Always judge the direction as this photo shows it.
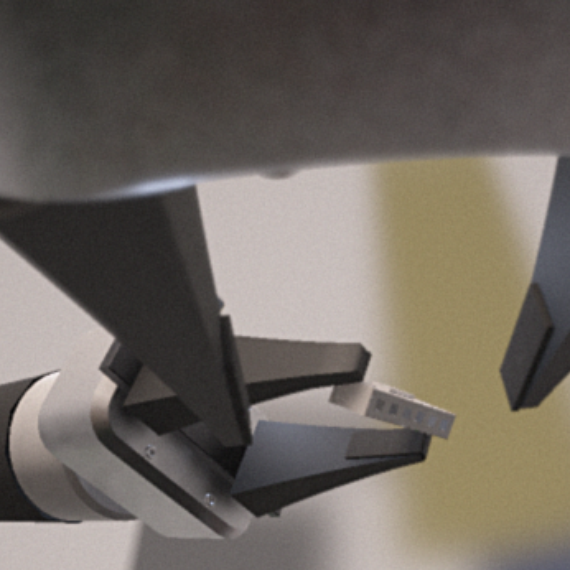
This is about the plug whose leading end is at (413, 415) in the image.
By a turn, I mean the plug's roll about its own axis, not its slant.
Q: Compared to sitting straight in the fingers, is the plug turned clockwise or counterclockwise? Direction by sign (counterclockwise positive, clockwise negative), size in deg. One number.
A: 25
